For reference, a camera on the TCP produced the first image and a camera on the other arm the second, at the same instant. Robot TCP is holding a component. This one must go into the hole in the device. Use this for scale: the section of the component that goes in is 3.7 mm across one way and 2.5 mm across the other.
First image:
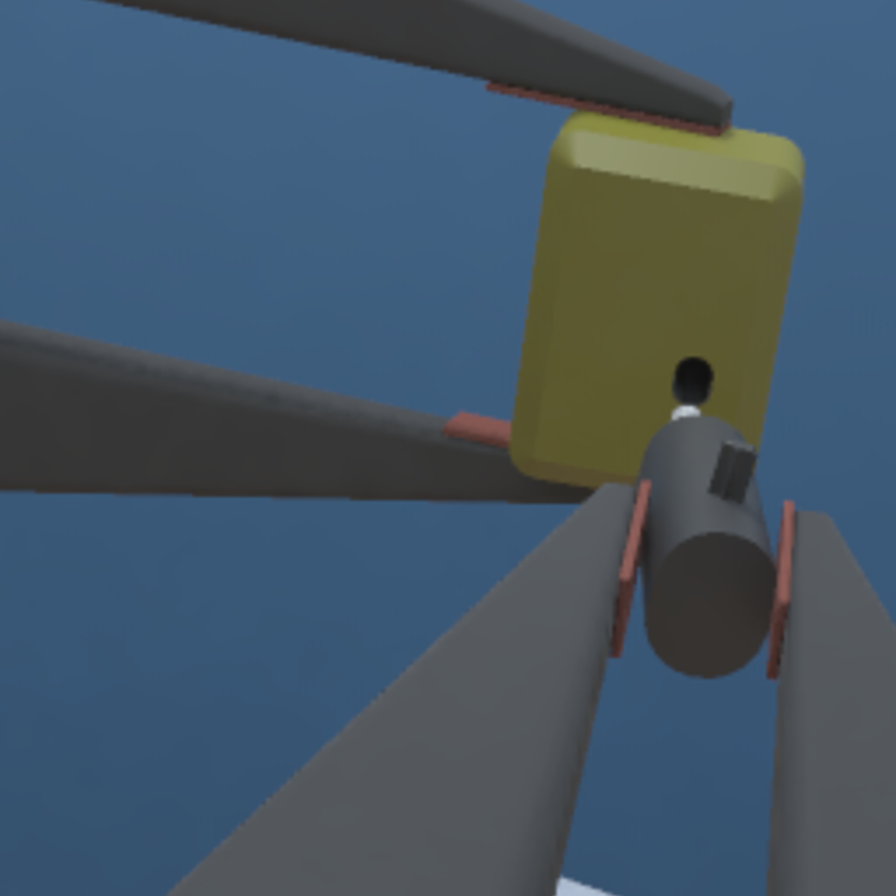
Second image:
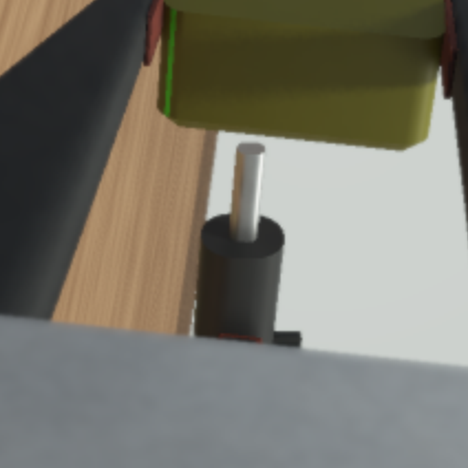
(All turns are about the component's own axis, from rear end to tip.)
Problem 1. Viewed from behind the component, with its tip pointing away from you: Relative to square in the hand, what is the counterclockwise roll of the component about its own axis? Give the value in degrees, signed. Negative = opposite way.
-9
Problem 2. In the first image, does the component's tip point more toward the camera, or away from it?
away
